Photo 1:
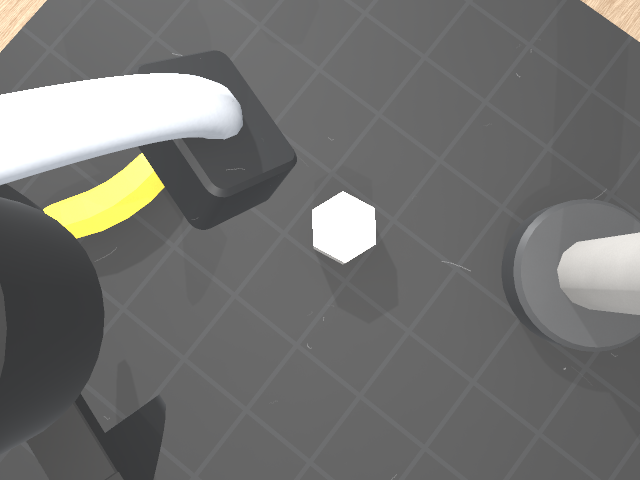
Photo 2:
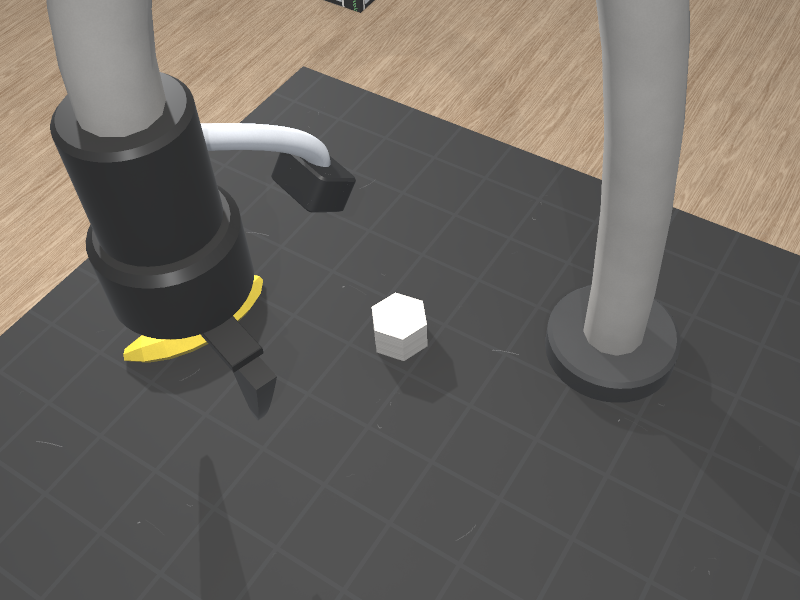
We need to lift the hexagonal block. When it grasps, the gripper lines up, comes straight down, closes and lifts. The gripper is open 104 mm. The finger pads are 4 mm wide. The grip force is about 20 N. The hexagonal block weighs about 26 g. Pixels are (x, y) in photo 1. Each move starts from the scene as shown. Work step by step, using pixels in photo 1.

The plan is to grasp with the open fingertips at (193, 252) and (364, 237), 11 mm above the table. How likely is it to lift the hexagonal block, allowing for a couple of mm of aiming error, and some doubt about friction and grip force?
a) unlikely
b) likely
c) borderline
Way in: a finger hits the hexagonal block at (373, 237).
Answer: a

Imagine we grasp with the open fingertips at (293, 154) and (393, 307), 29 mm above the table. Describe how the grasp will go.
Way in: clear.
Between the pads: nothing. They close 3 mm short of it.
Answer: The fingers miss it, and close on air.

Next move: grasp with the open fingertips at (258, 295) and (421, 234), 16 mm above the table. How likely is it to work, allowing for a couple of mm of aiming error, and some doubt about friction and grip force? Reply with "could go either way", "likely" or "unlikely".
Way in: clear.
The fingers overlap it by 10 mm from their tips.
They meet a corner or a slope.
That's too steep for friction to hold.
Answer: unlikely
